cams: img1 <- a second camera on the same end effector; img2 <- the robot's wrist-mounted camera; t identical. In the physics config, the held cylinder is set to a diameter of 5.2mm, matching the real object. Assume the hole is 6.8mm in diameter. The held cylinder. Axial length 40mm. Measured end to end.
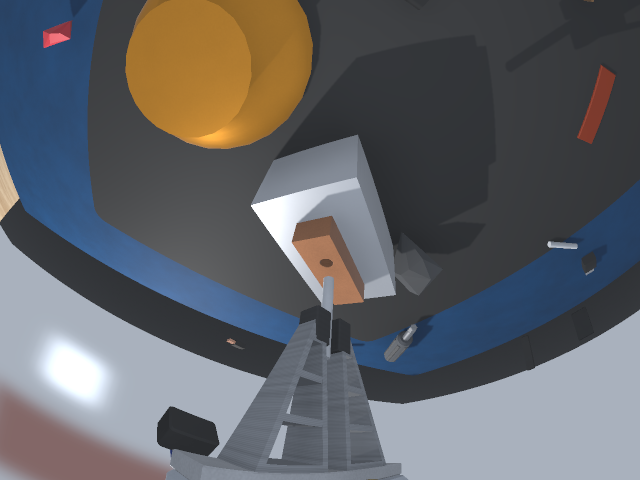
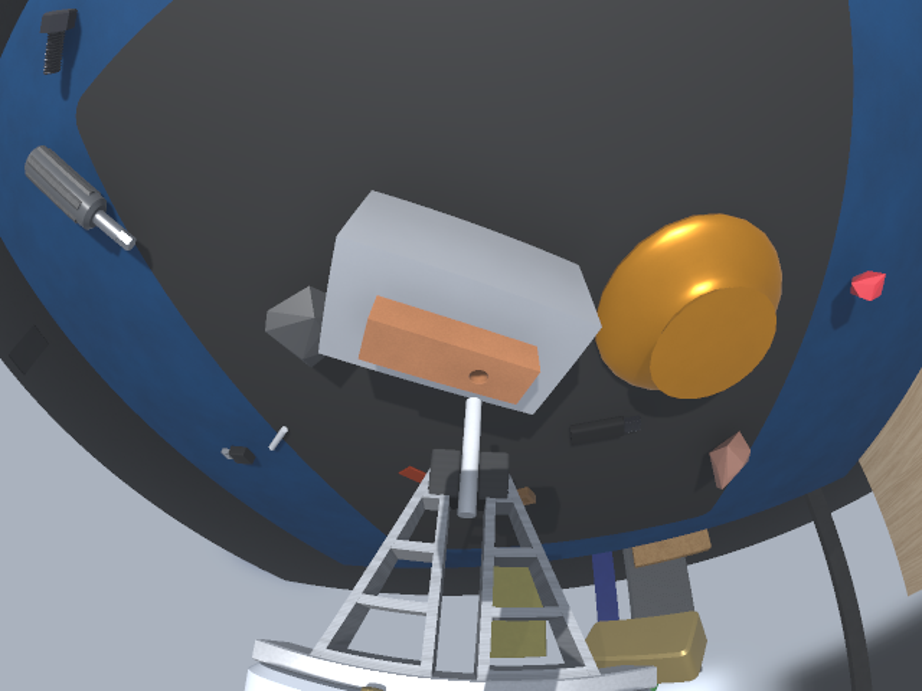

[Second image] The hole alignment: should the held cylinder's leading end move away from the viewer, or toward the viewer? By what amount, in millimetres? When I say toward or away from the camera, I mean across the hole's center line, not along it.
1.8 mm toward
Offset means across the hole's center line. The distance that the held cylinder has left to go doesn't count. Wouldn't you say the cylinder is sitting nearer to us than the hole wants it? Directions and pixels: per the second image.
No
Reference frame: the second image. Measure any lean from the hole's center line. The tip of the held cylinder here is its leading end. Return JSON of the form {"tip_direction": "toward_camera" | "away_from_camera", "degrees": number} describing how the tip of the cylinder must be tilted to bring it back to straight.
{"tip_direction": "away_from_camera", "degrees": 4}
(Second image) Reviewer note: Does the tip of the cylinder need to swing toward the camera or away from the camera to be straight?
The tip needs to swing 4° away from the camera.
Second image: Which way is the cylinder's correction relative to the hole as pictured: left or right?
Right
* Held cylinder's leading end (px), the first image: (328, 279)
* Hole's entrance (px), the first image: (326, 263)
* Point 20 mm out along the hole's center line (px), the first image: (321, 296)
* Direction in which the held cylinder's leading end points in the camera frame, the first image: [0.07, -0.71, 0.70]
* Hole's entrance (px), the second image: (478, 377)
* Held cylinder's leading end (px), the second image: (473, 401)
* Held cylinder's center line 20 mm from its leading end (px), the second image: (470, 454)
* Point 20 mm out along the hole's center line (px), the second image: (477, 422)
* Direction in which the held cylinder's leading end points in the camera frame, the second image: [0.07, -0.71, 0.70]
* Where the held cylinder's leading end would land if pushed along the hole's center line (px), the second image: (474, 380)
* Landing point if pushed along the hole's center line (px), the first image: (330, 263)
